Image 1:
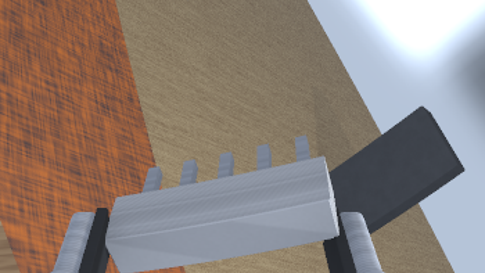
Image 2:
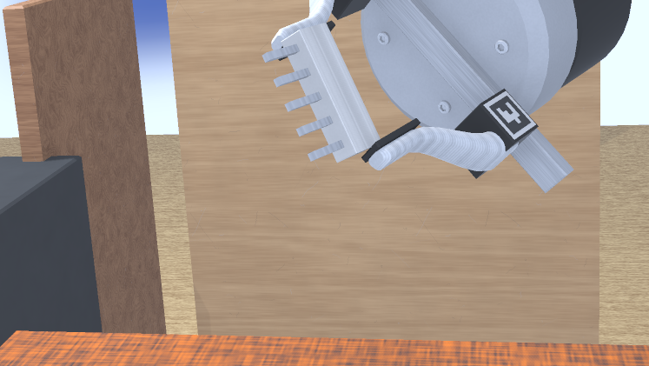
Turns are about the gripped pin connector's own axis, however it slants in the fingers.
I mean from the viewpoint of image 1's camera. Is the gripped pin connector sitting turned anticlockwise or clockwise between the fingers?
Anticlockwise
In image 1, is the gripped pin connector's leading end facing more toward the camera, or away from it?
Away
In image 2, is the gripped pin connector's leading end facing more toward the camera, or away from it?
Toward
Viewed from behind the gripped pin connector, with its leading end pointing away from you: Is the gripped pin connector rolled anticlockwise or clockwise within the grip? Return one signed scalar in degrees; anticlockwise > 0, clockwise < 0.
16
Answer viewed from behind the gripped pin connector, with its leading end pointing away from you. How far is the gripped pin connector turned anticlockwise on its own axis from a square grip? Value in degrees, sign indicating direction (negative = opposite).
16
